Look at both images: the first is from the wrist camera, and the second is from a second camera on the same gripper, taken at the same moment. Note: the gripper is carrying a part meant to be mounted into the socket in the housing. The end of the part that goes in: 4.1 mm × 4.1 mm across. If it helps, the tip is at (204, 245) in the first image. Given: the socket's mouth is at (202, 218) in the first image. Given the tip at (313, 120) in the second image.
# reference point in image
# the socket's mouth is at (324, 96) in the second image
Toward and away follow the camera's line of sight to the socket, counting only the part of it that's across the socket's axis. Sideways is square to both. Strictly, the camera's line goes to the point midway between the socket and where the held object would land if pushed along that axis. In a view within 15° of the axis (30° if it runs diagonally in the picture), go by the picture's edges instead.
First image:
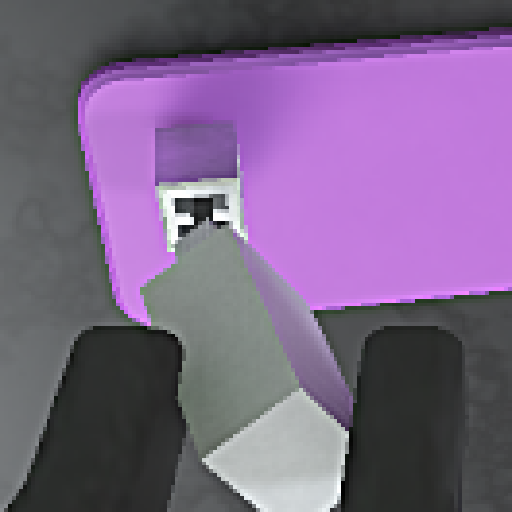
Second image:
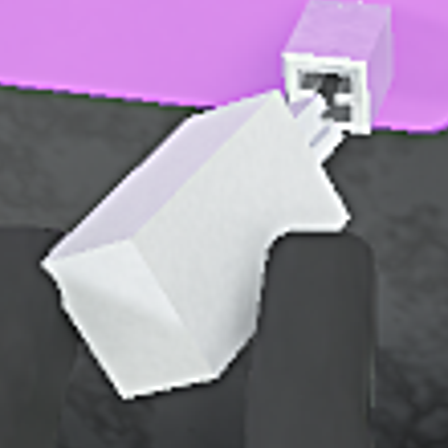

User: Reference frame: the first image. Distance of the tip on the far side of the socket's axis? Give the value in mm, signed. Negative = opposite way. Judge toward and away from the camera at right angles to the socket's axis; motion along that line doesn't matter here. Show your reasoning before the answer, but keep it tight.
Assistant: The first image: tip at (204, 245), socket at (202, 218)
The second image: tip at (313, 120), socket at (324, 96)
Let g be the gap along the axis, d the offset away from the first image's camera, and s the offset to the right in the first image
s ≈ 0.0 mm
In the first image it looks 2.3 mm out along the axis: 0.56 g + 0.83 d = 2.3
In the second image it looks 2.2 mm out along the axis: 0.57 g - 0.78 d + 0.25 s = 2.2
Solving: g = 4.0 mm, d = 0.1 mm
=> 0.1
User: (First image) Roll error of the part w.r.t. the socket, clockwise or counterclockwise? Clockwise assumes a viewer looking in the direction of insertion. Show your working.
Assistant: Across its tip, its midline runs from (185, 259) to (223, 231)
Matched to the socket, that would run from (180, 250) to (227, 239)
So it's rolled about 30° counterclockwise
=> Counterclockwise
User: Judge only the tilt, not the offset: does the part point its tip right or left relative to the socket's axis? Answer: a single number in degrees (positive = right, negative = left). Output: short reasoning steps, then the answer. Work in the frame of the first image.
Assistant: Tip at (204, 245)
20 mm back along its center line: (264, 388)
If it were straight, that would be at (210, 393)
The difference has a component of 53.6 px right
At about 13.03 px/mm, that's 53.6 / 13.03 = 4.1 mm
Its tail end leans asin(4.1 / 20) = 12° that way, so its tip points left
=> -12
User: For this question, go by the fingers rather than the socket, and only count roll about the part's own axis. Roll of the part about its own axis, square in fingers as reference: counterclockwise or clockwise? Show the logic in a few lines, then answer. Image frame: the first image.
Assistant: Across its tip, its midline runs from (185, 259) to (223, 231)
Square in the fingers, that would run from (180, 250) to (227, 239)
So it's rolled about 29° counterclockwise
=> Counterclockwise
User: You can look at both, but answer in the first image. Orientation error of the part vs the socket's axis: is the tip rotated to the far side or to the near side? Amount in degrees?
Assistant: 0°
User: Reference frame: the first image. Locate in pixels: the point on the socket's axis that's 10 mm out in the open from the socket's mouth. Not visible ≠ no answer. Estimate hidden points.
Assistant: (205, 285)
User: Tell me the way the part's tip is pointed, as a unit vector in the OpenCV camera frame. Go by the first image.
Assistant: [-0.38, -0.63, 0.68]
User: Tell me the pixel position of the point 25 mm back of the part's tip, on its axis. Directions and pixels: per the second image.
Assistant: (157, 288)
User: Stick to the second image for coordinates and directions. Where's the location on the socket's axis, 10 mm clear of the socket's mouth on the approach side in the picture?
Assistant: (293, 163)
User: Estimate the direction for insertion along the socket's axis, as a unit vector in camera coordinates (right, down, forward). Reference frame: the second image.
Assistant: [0.18, -0.62, 0.77]
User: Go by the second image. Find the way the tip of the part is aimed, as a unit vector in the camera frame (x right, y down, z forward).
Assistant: [0.37, -0.56, 0.74]
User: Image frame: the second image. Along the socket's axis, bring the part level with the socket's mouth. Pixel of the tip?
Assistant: (324, 95)
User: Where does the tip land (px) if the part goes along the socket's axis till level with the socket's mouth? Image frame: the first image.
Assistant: (203, 219)
